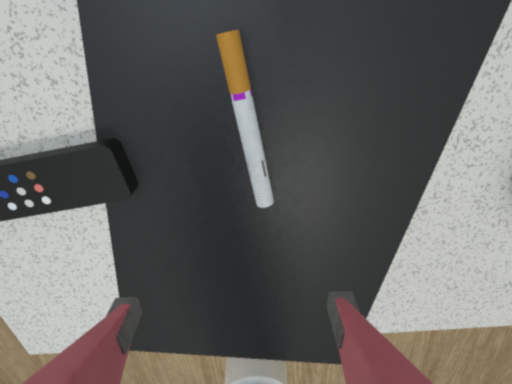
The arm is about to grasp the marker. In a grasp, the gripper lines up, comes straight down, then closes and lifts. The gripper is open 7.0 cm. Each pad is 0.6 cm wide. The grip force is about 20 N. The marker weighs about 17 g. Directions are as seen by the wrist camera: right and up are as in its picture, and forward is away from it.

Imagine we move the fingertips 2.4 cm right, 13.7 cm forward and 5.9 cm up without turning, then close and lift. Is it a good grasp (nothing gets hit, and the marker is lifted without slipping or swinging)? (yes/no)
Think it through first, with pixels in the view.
Open fingertips: [233, 171] and [316, 169]
Their height above the table: 1.3 cm
Way in: clear.
The fingers overlap it by 0.3 cm from their tips.
They meet a corner or a slope.
That's too steep for friction to hold.
Answer: no

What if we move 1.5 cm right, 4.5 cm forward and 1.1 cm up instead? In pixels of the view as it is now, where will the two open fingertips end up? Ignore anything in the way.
[203, 251] and [335, 247]
